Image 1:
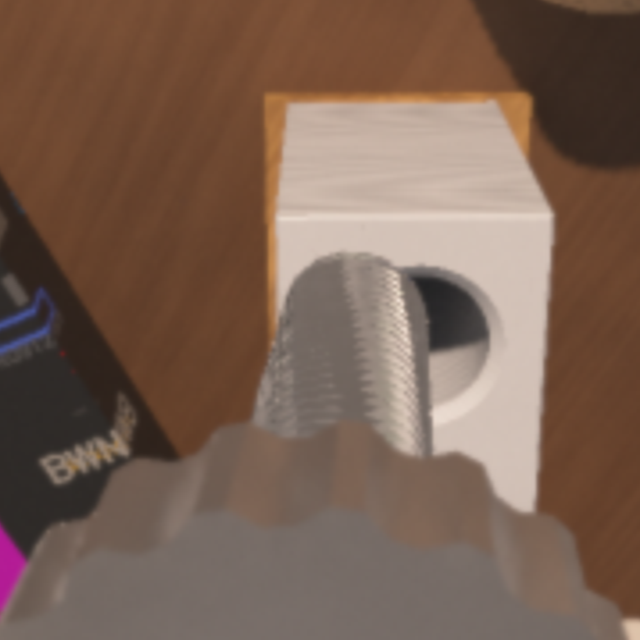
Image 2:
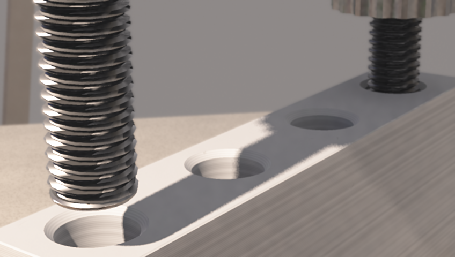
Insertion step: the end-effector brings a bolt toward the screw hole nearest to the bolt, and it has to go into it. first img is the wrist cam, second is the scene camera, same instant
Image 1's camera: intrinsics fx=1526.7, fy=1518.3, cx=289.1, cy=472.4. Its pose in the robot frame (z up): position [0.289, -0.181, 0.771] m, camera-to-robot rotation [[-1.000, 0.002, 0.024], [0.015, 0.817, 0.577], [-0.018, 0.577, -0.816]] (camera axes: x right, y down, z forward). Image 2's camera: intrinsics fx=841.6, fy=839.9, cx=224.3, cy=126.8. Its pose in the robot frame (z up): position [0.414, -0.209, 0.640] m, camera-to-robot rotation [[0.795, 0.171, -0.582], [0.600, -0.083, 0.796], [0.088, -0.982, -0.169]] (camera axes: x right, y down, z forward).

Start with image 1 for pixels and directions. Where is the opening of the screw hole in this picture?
(418, 348)
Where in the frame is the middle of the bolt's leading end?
(353, 320)
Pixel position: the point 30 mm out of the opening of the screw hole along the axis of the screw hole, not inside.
(431, 430)
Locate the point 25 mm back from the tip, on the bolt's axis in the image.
(346, 382)
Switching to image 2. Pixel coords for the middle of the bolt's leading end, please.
(93, 192)
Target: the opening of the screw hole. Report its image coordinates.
(96, 225)
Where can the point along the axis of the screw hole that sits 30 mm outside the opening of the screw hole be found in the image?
(88, 105)
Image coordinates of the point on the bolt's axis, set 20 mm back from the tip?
(88, 107)
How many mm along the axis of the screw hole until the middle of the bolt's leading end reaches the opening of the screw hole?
14 mm
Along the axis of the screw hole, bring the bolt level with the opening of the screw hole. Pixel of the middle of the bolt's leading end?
(97, 249)
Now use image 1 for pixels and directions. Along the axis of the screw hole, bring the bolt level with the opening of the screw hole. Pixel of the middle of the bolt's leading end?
(352, 288)
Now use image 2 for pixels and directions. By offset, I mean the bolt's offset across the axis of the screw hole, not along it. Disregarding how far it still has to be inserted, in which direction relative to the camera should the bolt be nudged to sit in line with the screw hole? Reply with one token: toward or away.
away
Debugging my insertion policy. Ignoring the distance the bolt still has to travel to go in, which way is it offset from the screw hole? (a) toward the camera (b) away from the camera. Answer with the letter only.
a
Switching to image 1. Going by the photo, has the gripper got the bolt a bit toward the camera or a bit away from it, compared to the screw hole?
A bit toward the camera, 10 mm.
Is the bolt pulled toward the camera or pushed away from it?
pulled
